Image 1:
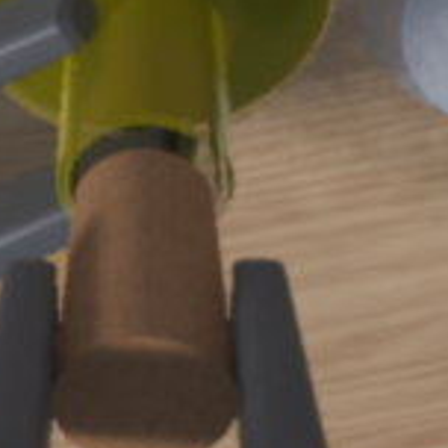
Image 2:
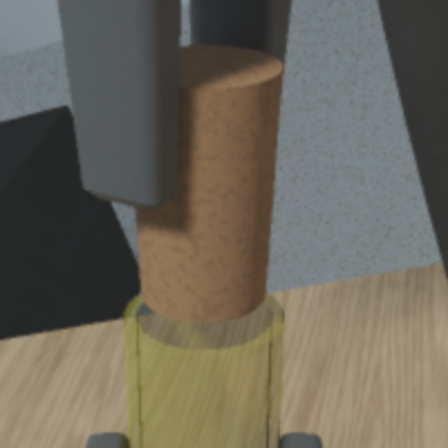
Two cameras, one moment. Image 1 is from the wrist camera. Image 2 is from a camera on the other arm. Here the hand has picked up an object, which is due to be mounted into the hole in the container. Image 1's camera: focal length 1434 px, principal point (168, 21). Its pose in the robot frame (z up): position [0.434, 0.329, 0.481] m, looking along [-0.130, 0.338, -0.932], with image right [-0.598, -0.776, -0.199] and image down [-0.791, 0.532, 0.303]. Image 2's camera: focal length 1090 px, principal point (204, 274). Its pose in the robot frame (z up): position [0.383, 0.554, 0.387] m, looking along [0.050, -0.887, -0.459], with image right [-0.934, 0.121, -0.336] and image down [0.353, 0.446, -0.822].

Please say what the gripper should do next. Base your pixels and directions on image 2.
It's lined up and straight, so guide it straight in.
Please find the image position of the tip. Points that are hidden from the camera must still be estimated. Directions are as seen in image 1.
(144, 203)
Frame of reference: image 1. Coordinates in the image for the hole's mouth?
(145, 185)
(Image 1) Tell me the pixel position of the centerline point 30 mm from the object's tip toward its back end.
(144, 372)
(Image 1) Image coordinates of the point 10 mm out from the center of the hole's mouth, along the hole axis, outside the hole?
(145, 234)
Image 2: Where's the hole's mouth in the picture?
(204, 315)
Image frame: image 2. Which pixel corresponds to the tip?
(203, 292)
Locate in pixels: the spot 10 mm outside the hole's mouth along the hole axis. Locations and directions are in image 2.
(204, 255)
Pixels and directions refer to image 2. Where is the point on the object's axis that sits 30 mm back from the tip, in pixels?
(203, 99)
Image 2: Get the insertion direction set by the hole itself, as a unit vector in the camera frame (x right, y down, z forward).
[0.00, 0.89, 0.45]
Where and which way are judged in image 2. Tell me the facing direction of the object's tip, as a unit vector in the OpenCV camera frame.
[0.00, 0.89, 0.45]
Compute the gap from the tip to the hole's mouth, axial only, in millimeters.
3.9 mm
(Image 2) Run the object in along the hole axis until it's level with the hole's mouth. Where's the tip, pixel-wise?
(203, 315)
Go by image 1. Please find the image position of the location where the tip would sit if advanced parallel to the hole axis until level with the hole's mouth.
(144, 185)
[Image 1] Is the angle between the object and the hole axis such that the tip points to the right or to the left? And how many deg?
0.0 degrees
